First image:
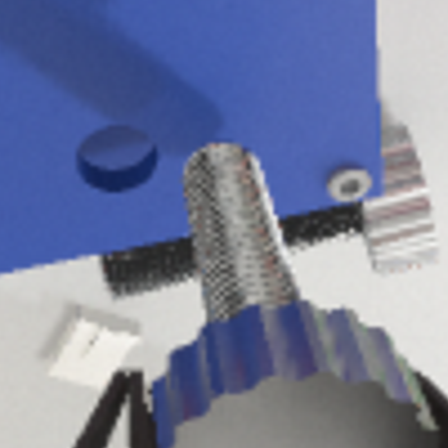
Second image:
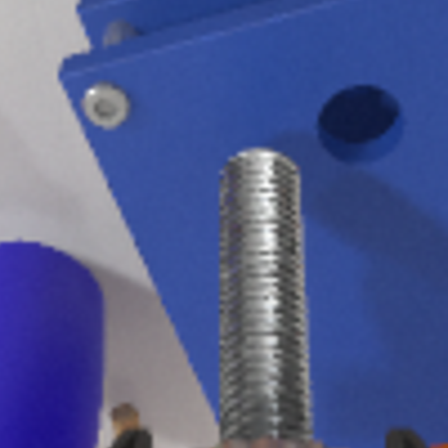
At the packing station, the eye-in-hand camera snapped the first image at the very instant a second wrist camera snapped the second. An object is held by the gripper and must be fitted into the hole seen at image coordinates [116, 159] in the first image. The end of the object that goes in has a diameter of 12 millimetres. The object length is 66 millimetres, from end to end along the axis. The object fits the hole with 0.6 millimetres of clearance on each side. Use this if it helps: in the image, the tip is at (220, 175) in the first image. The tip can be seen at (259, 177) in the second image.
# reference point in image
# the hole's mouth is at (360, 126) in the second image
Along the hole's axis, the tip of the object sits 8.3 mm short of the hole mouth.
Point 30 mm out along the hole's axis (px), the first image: (126, 292)
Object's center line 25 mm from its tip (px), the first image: (242, 264)
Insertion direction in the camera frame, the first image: [0.00, -0.75, 0.66]
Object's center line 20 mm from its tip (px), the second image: (262, 281)
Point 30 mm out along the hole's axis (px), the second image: (374, 248)
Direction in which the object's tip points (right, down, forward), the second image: [-0.02, -0.85, 0.52]
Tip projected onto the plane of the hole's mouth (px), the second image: (260, 146)
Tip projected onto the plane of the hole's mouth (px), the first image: (214, 141)
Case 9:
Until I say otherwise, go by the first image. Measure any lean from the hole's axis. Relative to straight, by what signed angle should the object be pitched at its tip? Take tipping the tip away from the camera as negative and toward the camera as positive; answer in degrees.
+11°
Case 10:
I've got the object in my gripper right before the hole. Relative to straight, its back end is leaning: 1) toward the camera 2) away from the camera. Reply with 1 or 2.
1
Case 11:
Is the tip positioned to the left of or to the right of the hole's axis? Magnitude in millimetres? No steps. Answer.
15 mm right
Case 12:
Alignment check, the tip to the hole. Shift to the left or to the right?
Left
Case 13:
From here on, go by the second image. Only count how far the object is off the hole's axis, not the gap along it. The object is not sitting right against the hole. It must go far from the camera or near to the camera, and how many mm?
Near to the camera, by 2 mm.
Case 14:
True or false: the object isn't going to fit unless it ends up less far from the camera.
True
